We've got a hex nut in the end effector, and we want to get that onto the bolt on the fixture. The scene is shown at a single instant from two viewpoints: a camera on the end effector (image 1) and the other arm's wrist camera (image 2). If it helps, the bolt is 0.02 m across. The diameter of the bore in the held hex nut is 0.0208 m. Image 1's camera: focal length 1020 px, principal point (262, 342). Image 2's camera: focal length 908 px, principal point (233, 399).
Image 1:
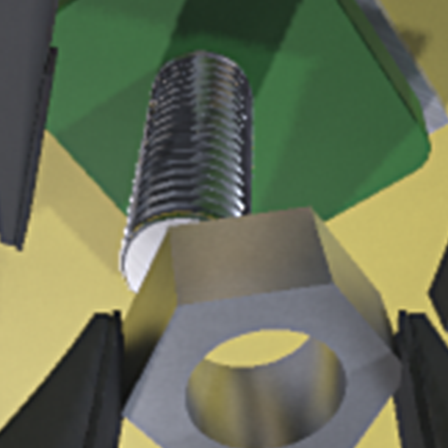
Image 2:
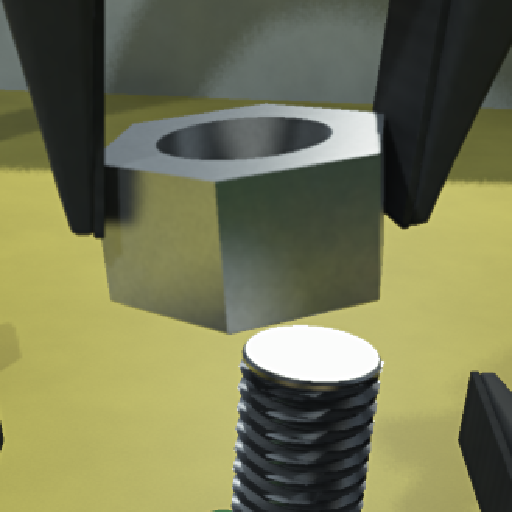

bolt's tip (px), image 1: (185, 269)
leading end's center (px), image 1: (249, 310)
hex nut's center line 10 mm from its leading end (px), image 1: (259, 357)
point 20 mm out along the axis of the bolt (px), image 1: (176, 356)
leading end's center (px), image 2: (253, 273)
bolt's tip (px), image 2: (312, 351)
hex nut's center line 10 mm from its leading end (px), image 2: (248, 195)
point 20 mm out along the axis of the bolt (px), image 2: (326, 207)
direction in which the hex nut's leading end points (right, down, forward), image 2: [0.08, 0.87, 0.48]
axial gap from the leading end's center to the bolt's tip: 12.4 mm
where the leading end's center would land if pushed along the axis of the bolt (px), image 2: (247, 362)
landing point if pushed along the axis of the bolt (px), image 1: (250, 259)
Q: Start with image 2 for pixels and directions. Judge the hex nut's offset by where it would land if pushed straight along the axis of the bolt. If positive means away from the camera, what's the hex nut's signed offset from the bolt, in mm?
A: -5.2 mm
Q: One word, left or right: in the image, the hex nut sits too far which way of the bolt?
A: left
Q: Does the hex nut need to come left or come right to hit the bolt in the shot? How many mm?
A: Right, 8.5 mm
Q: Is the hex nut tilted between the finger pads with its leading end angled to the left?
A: no
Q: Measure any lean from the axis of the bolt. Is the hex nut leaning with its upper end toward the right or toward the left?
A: Its upper end is leaning toward the left.
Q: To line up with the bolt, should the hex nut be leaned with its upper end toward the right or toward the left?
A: Its upper end should be leaned toward the right.
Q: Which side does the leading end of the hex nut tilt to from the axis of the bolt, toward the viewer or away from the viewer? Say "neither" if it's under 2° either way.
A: away
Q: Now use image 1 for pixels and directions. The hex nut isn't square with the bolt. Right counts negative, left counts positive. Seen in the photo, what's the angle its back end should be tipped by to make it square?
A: 8°
